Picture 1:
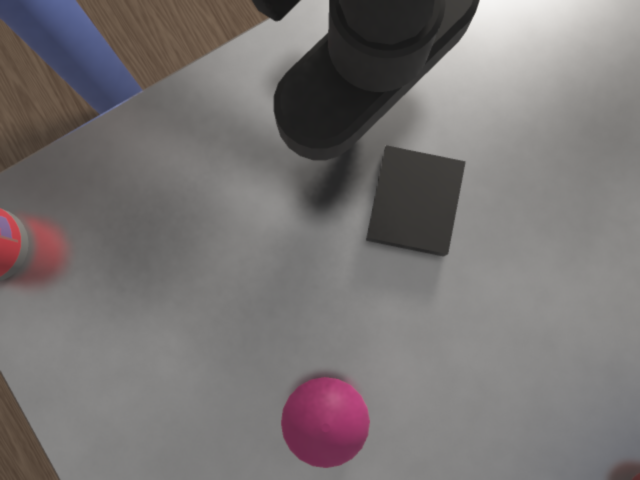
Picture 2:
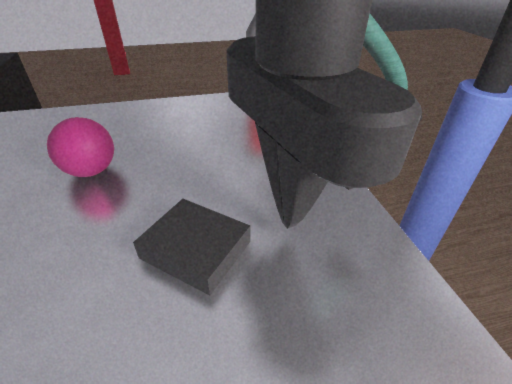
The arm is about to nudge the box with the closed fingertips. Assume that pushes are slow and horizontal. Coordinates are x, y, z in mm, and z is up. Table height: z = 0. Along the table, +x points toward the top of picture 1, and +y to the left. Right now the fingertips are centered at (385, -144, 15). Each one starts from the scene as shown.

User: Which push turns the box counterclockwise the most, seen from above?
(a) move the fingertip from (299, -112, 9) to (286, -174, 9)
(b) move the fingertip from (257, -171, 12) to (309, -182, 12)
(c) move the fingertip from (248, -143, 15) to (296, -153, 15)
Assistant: (a)

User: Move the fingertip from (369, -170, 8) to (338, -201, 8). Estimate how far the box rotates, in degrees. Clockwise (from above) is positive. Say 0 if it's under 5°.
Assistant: 18

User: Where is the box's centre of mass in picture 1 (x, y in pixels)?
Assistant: (415, 201)

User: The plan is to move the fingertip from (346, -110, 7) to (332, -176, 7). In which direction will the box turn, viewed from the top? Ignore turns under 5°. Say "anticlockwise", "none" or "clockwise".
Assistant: clockwise

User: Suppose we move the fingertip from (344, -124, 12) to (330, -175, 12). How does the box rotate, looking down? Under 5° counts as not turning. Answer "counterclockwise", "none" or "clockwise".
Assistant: clockwise

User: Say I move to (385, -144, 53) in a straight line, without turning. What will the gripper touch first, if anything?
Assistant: Nothing

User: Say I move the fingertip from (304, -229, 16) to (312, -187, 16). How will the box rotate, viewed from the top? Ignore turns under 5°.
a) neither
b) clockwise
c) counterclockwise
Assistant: a

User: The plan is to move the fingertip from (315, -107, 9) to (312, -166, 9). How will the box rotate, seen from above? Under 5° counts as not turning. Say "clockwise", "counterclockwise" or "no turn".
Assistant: no turn
